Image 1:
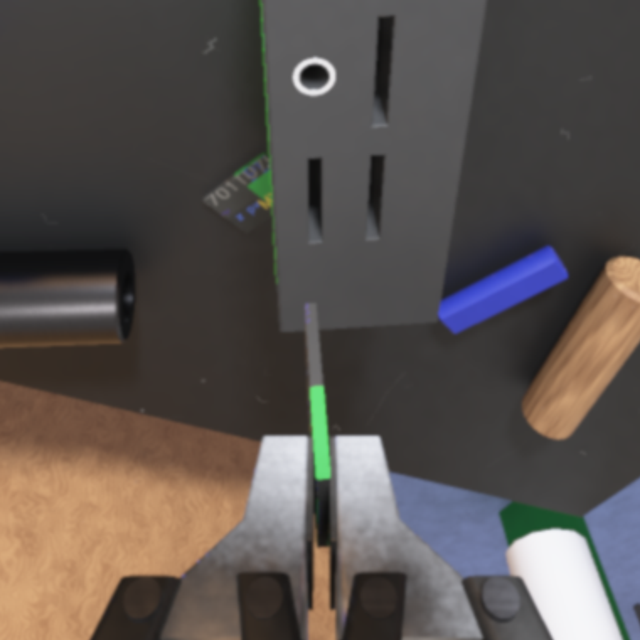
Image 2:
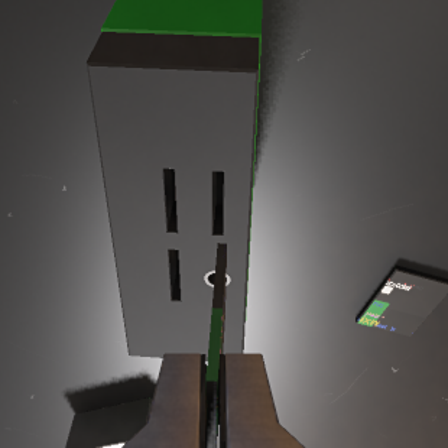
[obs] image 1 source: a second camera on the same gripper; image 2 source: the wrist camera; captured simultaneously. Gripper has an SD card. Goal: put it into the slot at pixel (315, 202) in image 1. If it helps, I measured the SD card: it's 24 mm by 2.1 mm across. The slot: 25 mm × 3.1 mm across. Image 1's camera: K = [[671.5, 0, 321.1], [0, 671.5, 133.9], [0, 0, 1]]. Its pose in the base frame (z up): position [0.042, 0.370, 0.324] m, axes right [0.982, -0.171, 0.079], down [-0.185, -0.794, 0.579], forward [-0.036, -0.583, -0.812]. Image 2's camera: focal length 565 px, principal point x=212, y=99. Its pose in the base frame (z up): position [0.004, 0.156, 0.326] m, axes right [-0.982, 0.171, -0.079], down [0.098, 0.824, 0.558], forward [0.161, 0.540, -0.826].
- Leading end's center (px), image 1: x=311, y=342
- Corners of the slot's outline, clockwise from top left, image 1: x=307, y=159, x=322, y=158, x=321, y=241, x=309, y=242
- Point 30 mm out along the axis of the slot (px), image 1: x=326, y=306
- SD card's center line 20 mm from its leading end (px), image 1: x=317, y=441
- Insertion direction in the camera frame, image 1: [-0.08, -0.58, 0.81]
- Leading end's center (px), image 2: x=221, y=279
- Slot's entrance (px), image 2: x=217, y=204
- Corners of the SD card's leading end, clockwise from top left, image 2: x=217, y=242, x=227, y=242, x=225, y=312, x=216, y=311
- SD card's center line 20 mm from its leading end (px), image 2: x=216, y=358
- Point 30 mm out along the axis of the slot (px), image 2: x=209, y=292
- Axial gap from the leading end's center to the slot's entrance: 32.0 mm
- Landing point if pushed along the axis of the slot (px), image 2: x=229, y=185
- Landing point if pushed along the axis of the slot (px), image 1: x=301, y=228

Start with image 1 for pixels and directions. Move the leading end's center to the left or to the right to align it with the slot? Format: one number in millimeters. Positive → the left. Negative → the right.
-3.6

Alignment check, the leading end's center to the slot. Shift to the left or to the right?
Right

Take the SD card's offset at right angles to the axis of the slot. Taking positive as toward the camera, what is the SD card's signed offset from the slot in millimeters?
-7.6 mm

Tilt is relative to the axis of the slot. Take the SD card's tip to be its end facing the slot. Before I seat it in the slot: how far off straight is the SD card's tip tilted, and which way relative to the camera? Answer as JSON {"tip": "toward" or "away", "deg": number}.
{"tip": "toward", "deg": 1.6}

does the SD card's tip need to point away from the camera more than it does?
yes
